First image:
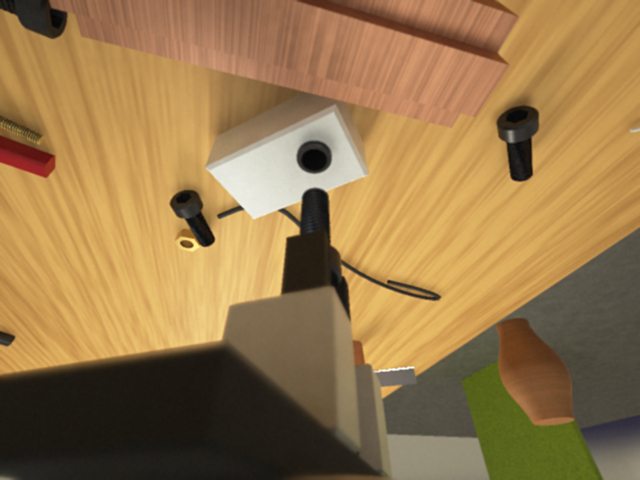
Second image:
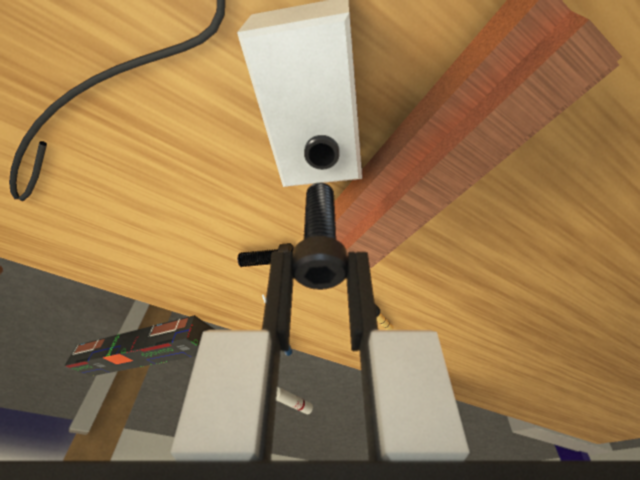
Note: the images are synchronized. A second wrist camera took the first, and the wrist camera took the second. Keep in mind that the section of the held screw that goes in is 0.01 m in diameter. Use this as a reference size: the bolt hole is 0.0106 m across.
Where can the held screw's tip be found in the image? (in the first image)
(315, 198)
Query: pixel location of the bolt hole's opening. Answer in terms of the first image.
(314, 160)
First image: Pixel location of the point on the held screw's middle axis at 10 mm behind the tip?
(315, 217)
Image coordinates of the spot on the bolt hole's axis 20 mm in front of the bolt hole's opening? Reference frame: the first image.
(314, 193)
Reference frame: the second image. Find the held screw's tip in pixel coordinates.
(320, 193)
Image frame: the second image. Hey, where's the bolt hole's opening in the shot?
(321, 155)
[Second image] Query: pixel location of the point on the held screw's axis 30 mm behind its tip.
(320, 260)
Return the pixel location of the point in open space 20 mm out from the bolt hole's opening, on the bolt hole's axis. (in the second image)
(319, 186)
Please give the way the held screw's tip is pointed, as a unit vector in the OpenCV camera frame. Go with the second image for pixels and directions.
[0.00, -0.73, 0.68]
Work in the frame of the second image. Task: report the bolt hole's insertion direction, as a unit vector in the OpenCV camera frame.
[0.05, -0.73, 0.69]
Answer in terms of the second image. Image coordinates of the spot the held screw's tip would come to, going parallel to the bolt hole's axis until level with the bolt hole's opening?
(322, 156)
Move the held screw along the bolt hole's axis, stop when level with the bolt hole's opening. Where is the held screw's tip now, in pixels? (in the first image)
(315, 158)
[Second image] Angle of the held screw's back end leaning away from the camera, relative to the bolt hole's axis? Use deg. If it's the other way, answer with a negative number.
0
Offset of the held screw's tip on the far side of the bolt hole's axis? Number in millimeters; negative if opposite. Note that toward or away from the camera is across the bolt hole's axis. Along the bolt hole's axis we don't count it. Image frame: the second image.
+0.6
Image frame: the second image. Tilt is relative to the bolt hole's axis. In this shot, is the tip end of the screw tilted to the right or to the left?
It's tilted to the left.
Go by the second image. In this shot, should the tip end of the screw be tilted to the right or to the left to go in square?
It should be tilted to the right.
